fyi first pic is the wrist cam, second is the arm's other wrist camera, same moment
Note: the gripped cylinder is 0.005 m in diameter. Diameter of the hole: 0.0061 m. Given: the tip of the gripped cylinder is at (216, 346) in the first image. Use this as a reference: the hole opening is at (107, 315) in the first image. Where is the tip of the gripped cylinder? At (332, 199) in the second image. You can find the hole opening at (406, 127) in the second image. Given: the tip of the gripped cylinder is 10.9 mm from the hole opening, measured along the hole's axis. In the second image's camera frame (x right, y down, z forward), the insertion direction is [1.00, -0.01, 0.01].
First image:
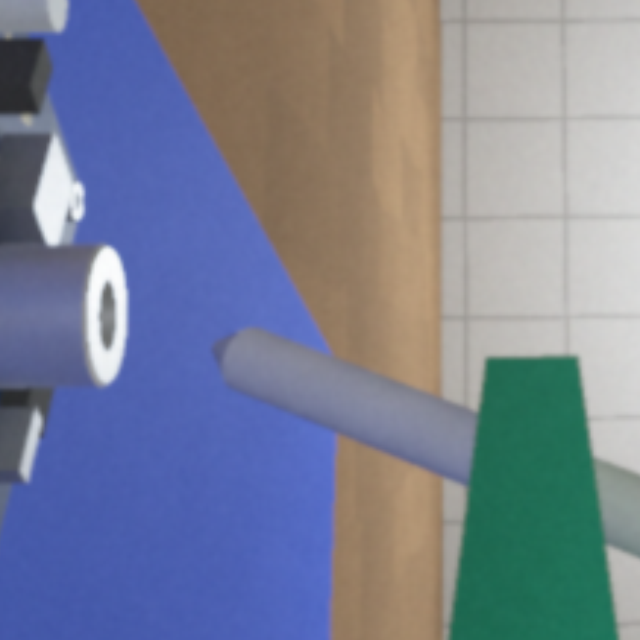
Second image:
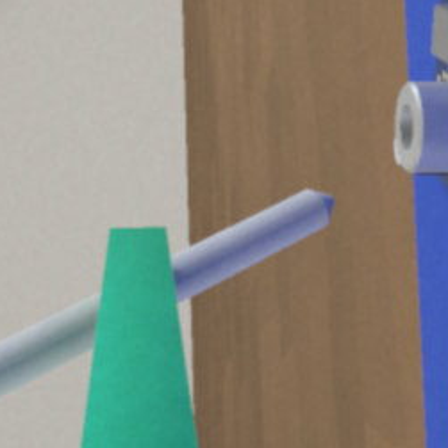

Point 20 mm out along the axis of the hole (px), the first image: (353, 312)
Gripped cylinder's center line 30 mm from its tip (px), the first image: (550, 480)
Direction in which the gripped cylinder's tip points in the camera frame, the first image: [-0.83, -0.25, 0.49]
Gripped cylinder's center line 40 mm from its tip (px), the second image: (48, 344)
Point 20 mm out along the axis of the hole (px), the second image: (251, 128)
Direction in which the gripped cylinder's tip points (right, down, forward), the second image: [0.82, -0.35, 0.46]
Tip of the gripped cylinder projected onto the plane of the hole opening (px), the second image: (421, 198)
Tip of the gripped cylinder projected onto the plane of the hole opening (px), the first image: (69, 348)
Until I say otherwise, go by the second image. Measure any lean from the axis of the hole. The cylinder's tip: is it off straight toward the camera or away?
Away, by 28.1°.
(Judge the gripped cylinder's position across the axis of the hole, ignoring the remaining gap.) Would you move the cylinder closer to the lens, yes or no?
No
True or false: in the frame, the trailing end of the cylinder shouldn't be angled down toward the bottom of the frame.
True
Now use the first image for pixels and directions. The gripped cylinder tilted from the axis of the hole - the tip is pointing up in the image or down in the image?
Up
